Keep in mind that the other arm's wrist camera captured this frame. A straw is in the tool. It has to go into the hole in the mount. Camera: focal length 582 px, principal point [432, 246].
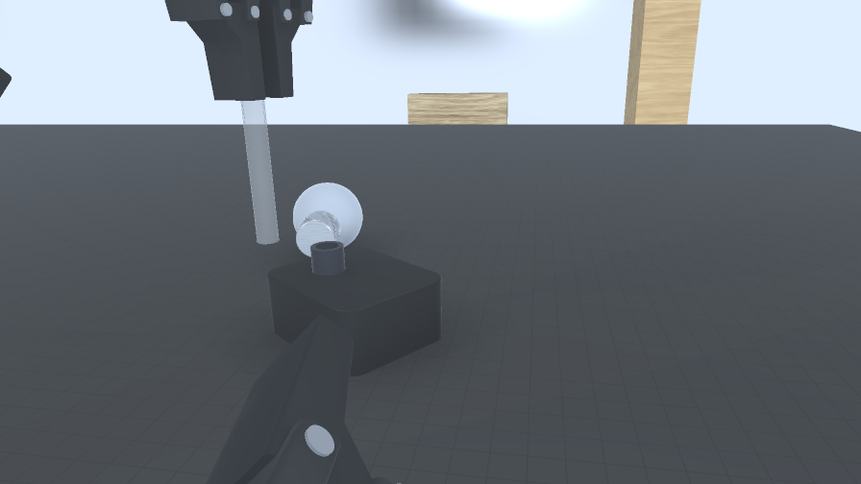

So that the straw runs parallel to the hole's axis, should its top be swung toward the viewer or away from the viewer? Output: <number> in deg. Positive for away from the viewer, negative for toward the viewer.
0
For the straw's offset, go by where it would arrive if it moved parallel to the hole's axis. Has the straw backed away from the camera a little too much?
No
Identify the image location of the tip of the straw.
[268, 241]
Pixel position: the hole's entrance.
[327, 245]
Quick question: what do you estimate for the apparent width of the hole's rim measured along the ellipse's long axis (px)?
24 px
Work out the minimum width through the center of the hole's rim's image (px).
7 px
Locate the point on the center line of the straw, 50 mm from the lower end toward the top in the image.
[256, 133]
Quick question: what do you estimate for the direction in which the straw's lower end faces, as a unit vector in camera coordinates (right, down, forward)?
[0.02, 0.95, 0.31]
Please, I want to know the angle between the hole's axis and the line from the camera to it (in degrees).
73°
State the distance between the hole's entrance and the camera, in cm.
30.0 cm
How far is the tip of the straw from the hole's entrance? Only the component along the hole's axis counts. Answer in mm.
9 mm
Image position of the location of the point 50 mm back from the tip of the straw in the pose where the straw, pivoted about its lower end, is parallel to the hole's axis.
[256, 133]
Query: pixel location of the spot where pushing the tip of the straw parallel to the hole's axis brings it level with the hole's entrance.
[270, 259]
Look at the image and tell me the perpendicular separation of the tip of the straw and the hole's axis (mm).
31 mm
